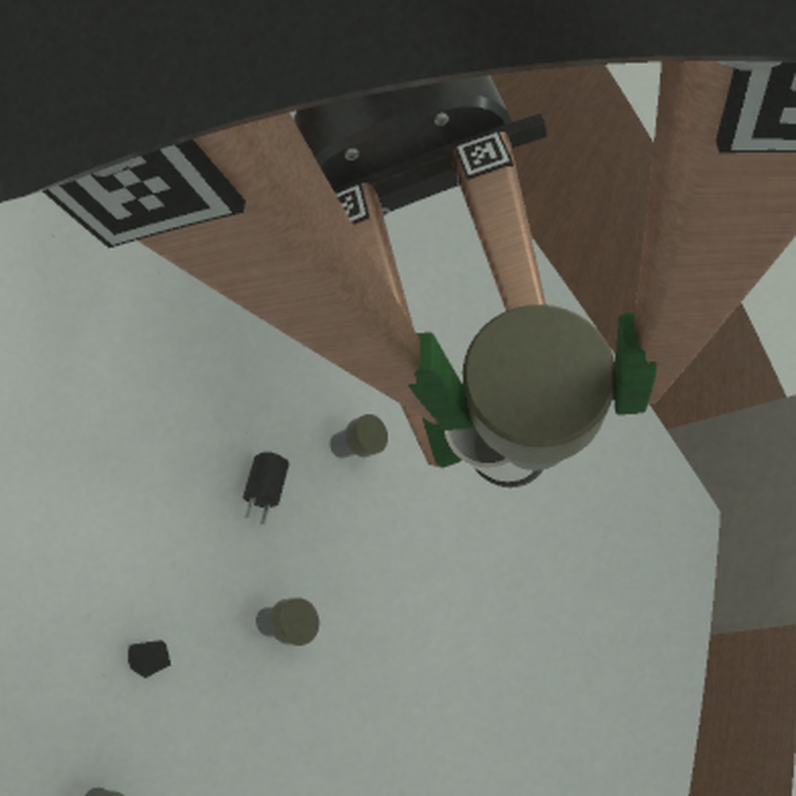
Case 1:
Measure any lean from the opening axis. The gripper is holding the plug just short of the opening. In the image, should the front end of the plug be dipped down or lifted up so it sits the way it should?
up
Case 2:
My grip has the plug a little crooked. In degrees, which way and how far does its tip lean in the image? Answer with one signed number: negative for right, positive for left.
6°
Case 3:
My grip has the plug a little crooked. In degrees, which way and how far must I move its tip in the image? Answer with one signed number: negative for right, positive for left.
-6°
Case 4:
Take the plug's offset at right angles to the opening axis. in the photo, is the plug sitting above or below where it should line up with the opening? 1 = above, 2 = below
2
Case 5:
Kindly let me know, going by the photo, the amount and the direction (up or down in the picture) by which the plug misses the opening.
Down, 3.8 mm
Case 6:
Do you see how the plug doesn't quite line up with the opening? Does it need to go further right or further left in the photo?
It needs to go further left.
